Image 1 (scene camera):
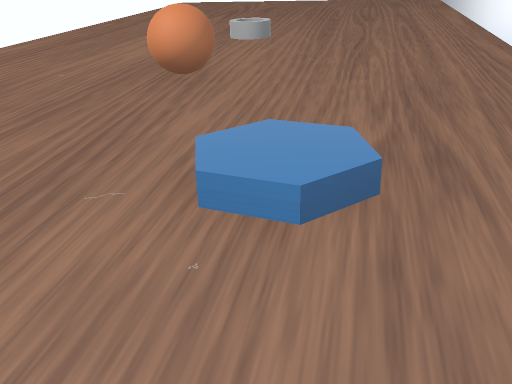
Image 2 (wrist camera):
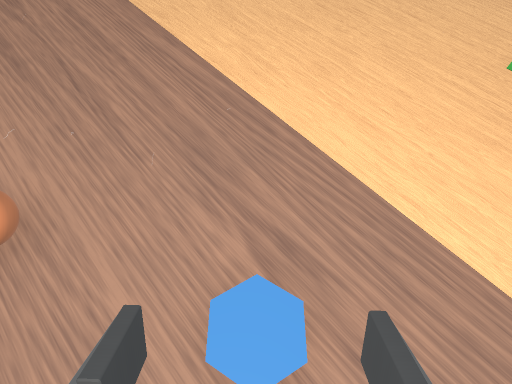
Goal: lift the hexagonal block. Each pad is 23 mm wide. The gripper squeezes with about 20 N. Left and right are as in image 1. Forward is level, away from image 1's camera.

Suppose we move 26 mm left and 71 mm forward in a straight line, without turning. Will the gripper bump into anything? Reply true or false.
false
